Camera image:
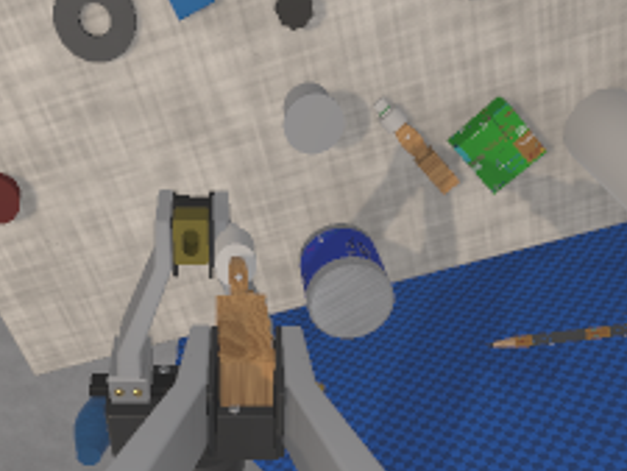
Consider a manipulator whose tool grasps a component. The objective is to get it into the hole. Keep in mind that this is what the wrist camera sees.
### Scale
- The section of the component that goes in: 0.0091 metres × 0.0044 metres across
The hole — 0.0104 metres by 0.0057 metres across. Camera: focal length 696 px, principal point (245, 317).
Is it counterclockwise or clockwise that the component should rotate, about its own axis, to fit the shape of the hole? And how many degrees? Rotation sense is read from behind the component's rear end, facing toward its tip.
Unclear from this view: somewhere between 22 degrees clockwise and 6 degrees counterclockwise. I'd look again from closer, or from another side.
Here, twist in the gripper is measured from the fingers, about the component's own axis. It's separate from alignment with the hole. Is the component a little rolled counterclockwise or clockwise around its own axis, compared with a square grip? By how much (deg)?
Unclear from this view: probably between 24 degrees clockwise and 4 degrees counterclockwise. A closer look or another angle would help.
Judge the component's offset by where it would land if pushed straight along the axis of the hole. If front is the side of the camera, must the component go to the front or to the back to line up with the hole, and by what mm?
To the back, 3.9 mm.
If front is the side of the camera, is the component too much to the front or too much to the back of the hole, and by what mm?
Too much to the front, 3.9 mm.
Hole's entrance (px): (190, 242)
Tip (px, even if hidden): (233, 234)
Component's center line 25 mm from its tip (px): (236, 270)
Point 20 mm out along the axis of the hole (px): (188, 269)
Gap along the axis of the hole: 0.3 mm
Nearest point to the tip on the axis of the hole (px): (190, 243)
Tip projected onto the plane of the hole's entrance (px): (233, 234)
